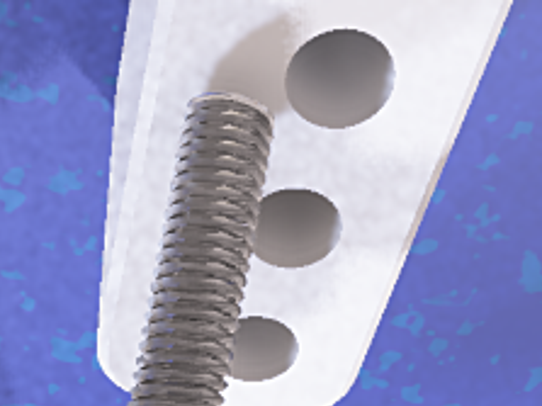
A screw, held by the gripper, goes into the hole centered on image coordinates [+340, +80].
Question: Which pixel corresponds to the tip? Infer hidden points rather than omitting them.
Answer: (230, 114)
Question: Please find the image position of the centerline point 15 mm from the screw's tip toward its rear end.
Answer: (199, 281)
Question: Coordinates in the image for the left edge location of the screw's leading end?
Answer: (186, 109)
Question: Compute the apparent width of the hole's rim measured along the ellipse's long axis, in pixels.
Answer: 112
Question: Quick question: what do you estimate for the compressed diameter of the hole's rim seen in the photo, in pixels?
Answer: 98
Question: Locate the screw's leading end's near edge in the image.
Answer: (222, 90)
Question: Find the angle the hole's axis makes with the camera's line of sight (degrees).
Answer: 33
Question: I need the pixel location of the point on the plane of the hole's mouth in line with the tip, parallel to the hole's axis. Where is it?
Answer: (230, 101)
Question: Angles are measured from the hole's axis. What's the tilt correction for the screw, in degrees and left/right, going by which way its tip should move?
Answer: 13° left
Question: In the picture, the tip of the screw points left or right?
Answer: right
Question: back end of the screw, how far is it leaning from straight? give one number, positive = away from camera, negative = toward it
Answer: +27°
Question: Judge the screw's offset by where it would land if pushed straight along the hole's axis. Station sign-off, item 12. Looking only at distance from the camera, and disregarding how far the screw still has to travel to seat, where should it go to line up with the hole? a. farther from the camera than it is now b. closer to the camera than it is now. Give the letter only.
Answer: b
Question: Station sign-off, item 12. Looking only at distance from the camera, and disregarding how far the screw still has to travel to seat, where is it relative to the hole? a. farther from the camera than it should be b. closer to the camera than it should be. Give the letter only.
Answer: a
